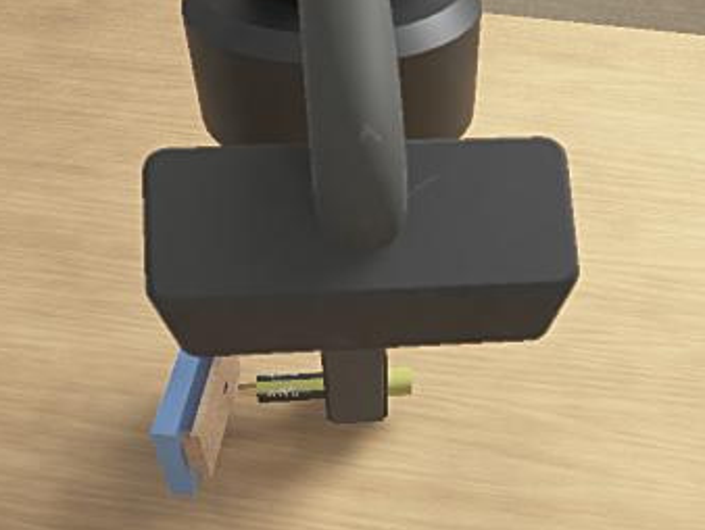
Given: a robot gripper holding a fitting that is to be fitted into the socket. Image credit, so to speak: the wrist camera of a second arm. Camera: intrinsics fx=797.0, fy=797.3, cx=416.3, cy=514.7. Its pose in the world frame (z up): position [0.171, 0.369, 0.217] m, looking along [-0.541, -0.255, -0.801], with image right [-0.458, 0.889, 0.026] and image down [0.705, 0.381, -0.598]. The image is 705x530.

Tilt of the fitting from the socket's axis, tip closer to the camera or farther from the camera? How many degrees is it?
closer, 5.9°

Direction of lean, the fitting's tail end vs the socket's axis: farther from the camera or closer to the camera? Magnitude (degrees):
farther, 5.9°

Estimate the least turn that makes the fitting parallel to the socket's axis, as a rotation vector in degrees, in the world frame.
[0, 0, -9]

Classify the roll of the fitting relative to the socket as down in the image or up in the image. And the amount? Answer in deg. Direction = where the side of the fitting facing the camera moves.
Unclear from this view: somewhere between 35.0° up and 26.0° down. A closer look or another angle would help.

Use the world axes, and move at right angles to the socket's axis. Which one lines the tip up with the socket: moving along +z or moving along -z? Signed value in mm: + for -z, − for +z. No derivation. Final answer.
-2

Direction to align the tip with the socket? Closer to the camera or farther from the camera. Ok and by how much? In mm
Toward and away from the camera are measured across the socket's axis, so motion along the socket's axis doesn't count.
Can't tell exactly from this view: somewhere between 7 mm closer and 5 mm farther. A closer look or another angle would help.

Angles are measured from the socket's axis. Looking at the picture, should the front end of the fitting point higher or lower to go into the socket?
higher

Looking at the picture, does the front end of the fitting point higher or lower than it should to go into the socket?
lower

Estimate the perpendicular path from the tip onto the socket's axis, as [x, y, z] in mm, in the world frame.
[1.4, 0.6, 2.1]
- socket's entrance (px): x=225, y=388
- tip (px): x=238, y=390
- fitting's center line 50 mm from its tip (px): x=379, y=382
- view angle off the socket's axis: 75.4°
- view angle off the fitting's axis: 82.2°
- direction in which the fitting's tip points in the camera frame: [-1.00, 0.06, -0.07]
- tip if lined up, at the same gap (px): x=236, y=389
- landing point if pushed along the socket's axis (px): x=227, y=389
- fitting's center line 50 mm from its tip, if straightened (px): x=379, y=399
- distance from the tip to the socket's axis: 3 mm
